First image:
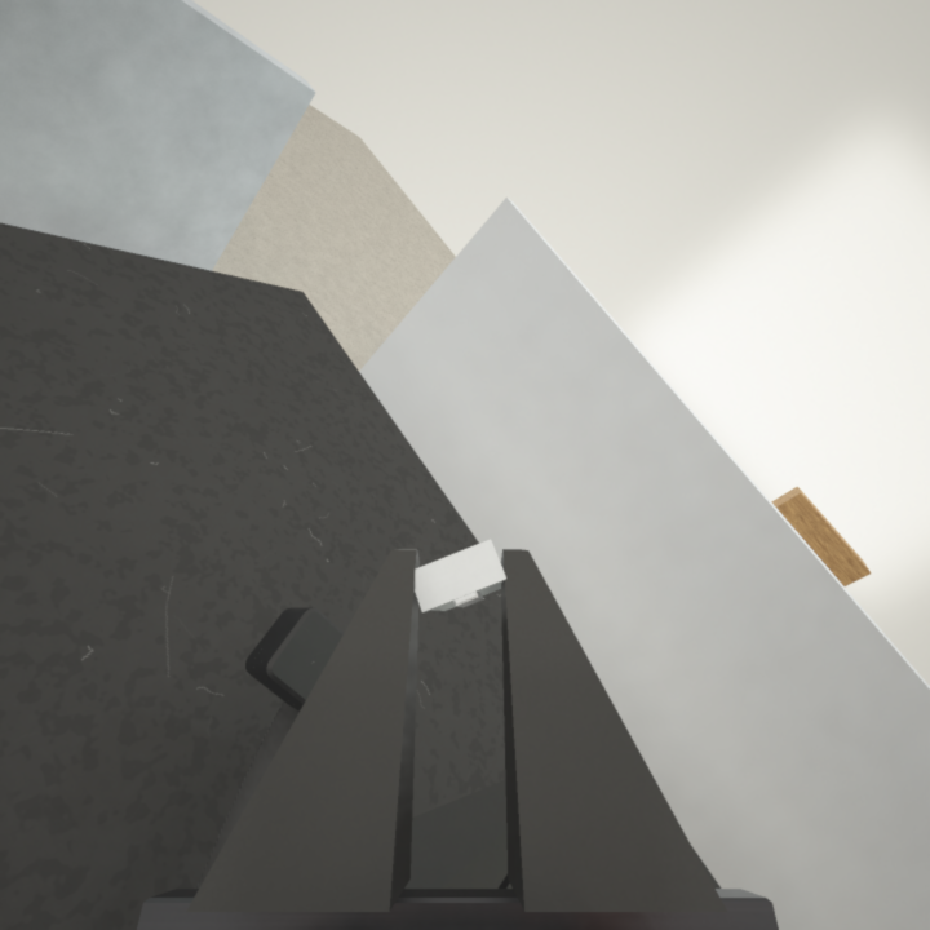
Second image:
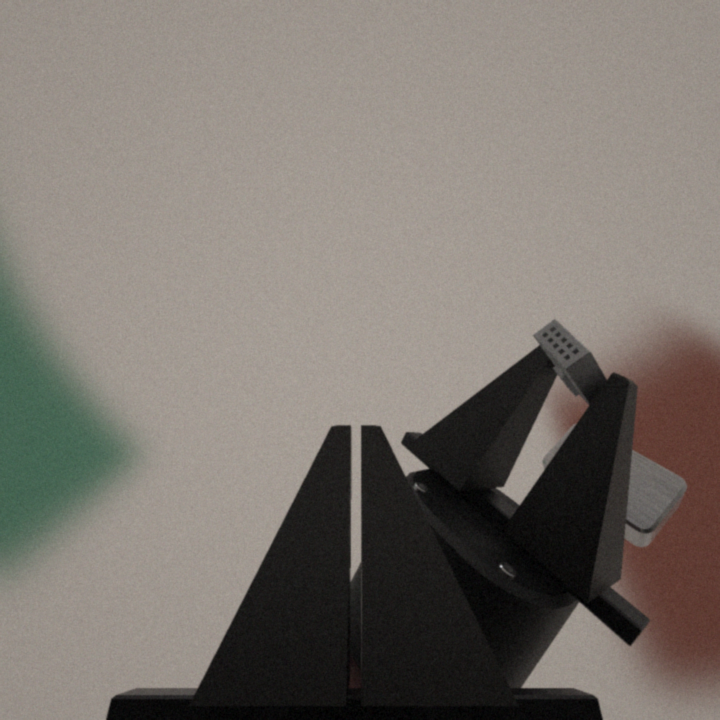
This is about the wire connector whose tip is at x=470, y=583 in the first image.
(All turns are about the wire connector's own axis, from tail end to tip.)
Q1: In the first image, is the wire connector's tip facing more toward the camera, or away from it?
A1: away
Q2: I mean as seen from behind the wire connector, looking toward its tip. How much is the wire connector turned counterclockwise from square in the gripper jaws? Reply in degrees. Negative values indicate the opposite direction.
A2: 21
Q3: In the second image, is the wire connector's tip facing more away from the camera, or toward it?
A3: toward
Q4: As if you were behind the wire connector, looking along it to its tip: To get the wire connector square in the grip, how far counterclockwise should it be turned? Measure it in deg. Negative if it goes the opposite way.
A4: -21
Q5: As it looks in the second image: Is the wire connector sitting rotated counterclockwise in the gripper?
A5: no
